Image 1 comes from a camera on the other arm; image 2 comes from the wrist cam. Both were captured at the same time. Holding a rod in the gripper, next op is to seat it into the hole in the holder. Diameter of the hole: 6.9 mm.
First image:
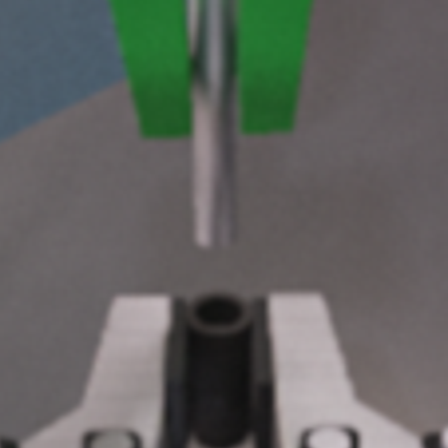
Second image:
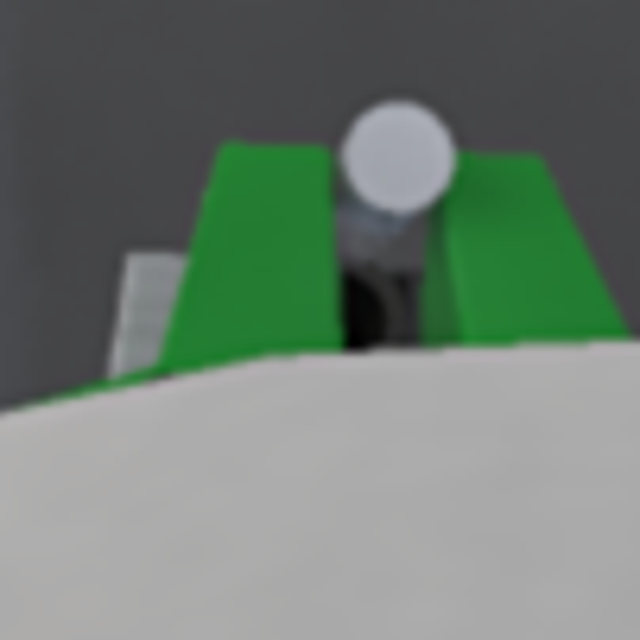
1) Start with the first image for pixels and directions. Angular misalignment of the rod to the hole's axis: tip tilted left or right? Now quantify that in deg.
0°
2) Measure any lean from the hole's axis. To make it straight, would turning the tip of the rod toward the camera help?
No
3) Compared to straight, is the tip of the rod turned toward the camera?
Yes
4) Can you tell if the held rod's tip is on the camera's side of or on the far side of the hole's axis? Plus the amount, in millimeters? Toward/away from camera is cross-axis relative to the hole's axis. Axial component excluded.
Far side, 7.1 mm
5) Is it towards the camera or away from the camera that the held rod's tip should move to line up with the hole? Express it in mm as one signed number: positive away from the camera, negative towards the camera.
-7.1
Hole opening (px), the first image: [219, 312]
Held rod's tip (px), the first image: [216, 238]
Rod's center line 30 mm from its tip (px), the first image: [213, 17]
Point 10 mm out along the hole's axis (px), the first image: [218, 253]
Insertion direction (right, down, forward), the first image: [0.00, 0.77, 0.64]
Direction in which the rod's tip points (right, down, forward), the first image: [0.00, 0.85, 0.53]
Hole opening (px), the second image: [339, 321]
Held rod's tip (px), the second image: [349, 222]
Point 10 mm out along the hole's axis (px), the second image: [349, 332]
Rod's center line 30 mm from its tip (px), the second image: [392, 166]
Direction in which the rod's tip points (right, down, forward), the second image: [-0.09, 0.23, 0.97]
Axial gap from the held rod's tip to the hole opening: 7.6 mm
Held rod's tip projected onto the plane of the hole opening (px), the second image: [341, 218]
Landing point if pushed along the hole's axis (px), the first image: [217, 282]
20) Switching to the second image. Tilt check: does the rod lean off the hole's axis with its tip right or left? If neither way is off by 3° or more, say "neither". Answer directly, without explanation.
neither
